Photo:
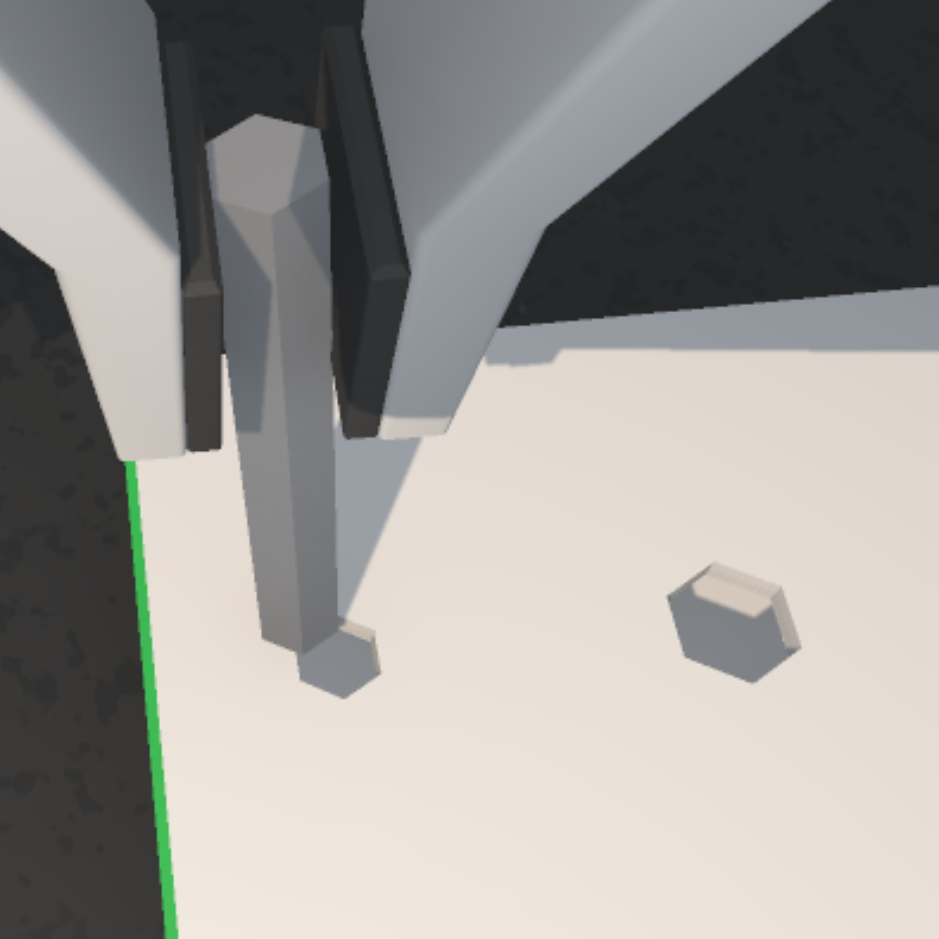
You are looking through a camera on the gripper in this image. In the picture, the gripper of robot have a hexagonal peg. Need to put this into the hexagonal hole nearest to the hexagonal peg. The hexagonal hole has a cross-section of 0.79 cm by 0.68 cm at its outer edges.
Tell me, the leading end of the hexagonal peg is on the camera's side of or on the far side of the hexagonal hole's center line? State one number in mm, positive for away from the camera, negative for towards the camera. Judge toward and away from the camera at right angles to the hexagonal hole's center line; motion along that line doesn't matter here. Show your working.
Tip at [297, 615], hexagonal hole at [337, 655]
Gap along the axis ≈ 0.5 mm
Pushed straight in, it lands at [297, 618]
Its miss has a component of 28.7 px away from the camera
Scale that way ≈ 10.92 px/mm
Offset = 28.7 / 10.92 = 2.6 mm
Answer: 2.6
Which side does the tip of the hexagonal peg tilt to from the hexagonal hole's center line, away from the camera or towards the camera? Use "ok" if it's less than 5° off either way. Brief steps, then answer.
If it were straight, the hexagonal peg would be seen about 23° from end-on
It's seen about 26° from end-on
Its tail end leans 26 - 23 = 3° away from the camera, so its tip points towards the camera
Answer: ok
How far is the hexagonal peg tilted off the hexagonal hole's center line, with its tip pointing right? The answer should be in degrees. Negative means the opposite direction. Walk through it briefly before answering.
Tip at [297, 615]
50 mm back along its center line: [267, 219]
If it were straight, that would be at [346, 257]
The difference has a component of 85.6 px left
At about 18.42 px/mm, that's 85.6 / 18.42 = 4.6 mm
Its tail end leans asin(4.6 / 50) = 5° that way, so its tip points right
Answer: 5
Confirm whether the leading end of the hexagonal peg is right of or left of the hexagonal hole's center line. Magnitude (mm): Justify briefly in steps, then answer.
Tip at [297, 615], hexagonal hole at [337, 655]
Gap along the axis ≈ 0.5 mm
Pushed straight in, it lands at [297, 618]
Its miss has a component of 45.9 px left
Scale that way ≈ 11.96 px/mm
Offset = 45.9 / 11.96 = 3.8 mm
Answer: left, 3.8 mm
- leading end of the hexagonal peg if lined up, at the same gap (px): [337, 652]
